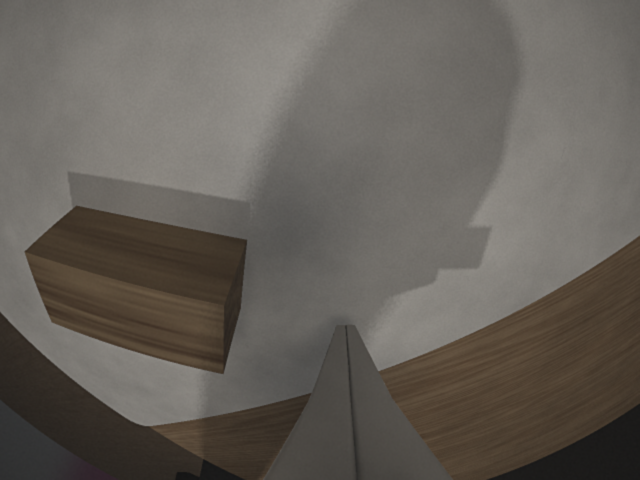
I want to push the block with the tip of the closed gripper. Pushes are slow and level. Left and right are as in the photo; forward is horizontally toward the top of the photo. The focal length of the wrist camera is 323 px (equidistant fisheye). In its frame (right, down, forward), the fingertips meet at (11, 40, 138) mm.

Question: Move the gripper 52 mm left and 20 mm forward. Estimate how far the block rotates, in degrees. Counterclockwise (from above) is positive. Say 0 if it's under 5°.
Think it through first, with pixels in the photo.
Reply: The push goes from (345, 331) to (220, 296).
In the photo, it goes mostly left.
The center of mass is at (137, 285). Projected to the push's height, it's at (145, 271).
The push's line passes through the center of mass.
Pushing left, through the center of mass, slides it with almost no turn.
Answer: 0
